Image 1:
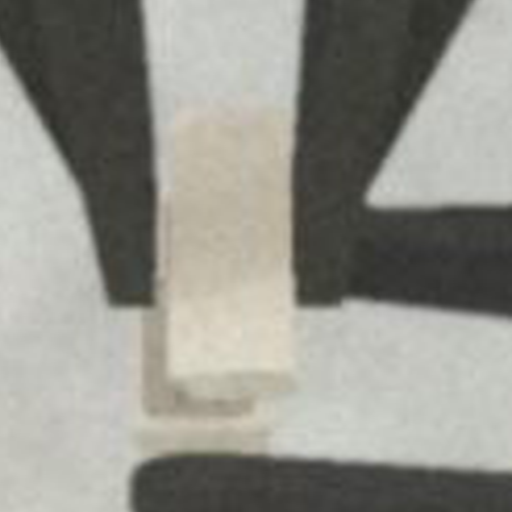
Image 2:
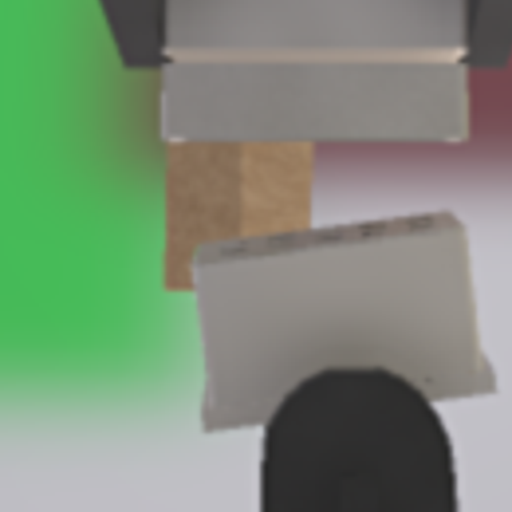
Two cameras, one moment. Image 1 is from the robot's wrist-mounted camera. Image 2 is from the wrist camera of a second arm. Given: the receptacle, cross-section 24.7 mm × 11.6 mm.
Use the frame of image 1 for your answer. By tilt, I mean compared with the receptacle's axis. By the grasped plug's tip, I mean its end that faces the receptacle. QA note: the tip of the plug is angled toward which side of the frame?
Right
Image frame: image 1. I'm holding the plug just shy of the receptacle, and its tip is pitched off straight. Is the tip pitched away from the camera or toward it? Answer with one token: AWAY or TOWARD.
AWAY
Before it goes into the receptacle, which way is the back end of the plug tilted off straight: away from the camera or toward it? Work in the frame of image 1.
The back end is tilted 7° toward the camera.
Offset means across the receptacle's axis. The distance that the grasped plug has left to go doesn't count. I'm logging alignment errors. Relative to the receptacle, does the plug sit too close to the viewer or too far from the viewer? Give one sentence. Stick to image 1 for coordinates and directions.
It sits too close to the viewer.
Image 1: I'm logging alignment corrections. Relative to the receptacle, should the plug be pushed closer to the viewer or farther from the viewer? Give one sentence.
It should be pushed farther from the viewer.
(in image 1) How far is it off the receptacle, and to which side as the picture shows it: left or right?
5 mm to the right
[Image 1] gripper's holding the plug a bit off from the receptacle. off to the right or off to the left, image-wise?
to the right
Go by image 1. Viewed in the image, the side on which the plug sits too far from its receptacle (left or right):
Right
